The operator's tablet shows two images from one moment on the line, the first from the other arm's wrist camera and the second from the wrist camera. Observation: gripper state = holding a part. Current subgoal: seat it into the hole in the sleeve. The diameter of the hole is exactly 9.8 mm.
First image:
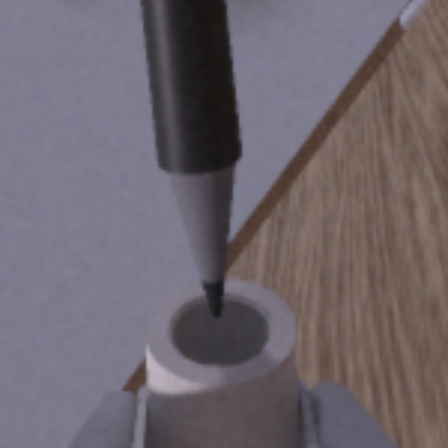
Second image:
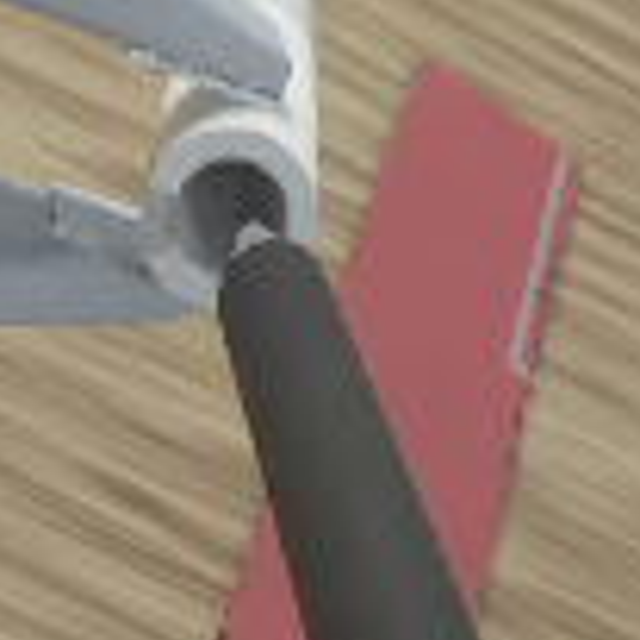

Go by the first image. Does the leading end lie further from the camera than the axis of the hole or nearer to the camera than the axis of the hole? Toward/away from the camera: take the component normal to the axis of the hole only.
further
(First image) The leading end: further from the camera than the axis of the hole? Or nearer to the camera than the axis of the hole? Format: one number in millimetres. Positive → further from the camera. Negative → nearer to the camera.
1.6
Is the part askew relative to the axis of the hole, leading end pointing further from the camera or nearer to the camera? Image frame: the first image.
nearer
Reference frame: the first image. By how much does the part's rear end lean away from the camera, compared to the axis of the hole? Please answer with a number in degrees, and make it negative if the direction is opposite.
8
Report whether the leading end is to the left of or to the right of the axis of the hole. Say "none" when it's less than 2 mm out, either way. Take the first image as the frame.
none
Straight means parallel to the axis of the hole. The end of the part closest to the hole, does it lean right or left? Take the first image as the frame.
It leans right.
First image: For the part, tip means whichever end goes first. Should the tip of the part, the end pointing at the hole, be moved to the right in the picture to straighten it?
No
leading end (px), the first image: (217, 315)
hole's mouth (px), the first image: (220, 327)
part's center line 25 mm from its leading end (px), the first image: (191, 73)
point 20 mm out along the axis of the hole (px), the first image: (213, 141)
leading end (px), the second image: (246, 222)
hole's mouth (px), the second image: (228, 218)
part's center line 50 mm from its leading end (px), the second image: (346, 510)
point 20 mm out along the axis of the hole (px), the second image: (217, 316)
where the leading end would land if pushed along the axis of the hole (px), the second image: (246, 221)
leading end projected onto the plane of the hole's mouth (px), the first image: (217, 317)
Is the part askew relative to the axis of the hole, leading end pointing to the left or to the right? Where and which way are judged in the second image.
left
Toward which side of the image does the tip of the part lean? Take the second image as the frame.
Left
